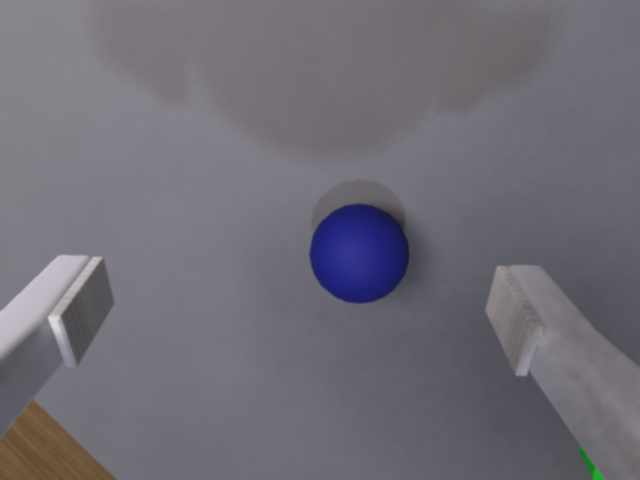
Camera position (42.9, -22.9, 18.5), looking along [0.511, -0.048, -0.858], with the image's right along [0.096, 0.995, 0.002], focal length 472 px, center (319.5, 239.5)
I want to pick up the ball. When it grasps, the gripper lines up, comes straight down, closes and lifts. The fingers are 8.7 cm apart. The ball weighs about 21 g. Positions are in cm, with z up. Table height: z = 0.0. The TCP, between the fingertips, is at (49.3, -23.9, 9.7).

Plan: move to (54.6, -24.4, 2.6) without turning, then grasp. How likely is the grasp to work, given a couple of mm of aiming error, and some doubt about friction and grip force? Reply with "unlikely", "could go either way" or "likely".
could go either way

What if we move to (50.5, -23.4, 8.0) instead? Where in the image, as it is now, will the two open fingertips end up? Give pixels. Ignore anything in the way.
(164, 278) and (483, 285)

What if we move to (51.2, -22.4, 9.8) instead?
(193, 341) and (544, 348)
